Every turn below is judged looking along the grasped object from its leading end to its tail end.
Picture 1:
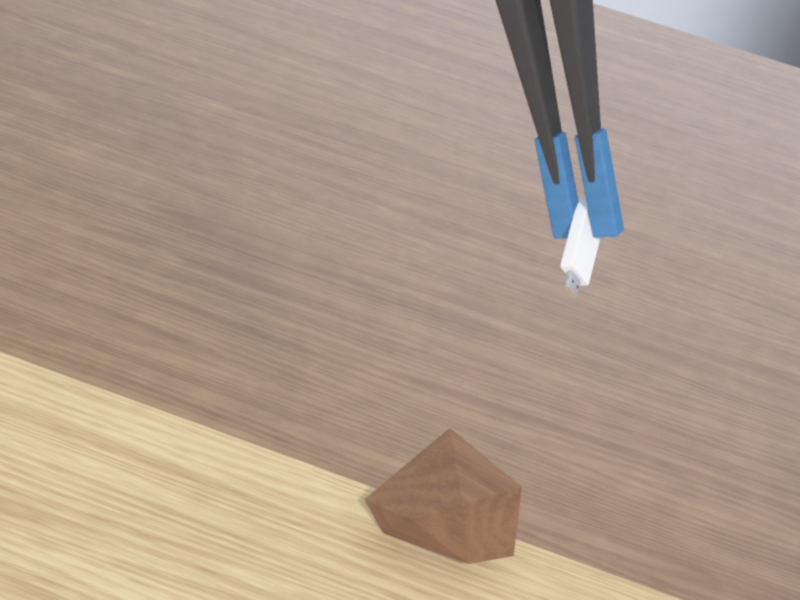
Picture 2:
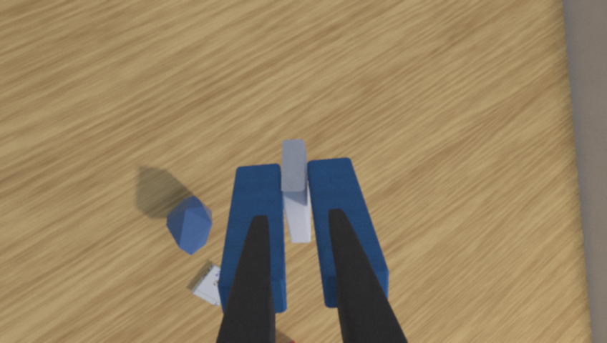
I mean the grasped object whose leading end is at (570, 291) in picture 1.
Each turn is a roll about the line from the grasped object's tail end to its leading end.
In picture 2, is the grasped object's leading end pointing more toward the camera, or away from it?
away
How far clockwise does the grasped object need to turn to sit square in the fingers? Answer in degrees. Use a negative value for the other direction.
4
